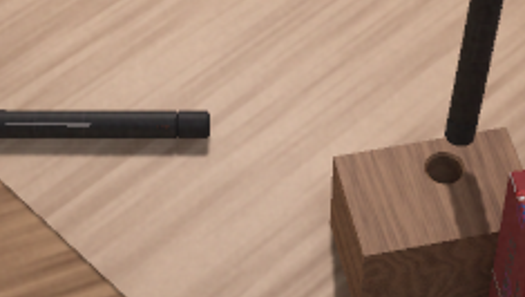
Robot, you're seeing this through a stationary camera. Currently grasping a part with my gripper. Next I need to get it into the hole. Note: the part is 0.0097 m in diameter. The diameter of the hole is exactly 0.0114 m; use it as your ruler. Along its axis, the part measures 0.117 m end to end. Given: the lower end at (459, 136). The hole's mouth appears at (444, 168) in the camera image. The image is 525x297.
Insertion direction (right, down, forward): [-0.03, 0.72, 0.70]
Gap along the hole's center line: 10.5 mm
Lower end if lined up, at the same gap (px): (447, 147)
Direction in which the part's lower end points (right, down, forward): [-0.06, 0.68, 0.73]

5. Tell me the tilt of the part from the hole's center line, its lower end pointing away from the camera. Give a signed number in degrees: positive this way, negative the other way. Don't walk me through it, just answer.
+2.3
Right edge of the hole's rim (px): (462, 170)

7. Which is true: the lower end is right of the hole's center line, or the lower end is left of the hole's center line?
Right

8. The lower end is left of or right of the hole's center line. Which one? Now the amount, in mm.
3.3 mm right

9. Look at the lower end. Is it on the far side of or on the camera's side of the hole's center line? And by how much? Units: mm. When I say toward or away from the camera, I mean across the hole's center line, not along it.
5.2 mm to the far side

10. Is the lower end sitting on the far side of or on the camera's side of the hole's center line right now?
Far side
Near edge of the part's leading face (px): (458, 145)
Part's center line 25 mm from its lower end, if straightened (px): (466, 84)
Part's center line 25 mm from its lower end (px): (469, 87)
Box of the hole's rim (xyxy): [427, 154, 462, 182]
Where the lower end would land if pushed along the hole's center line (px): (456, 156)
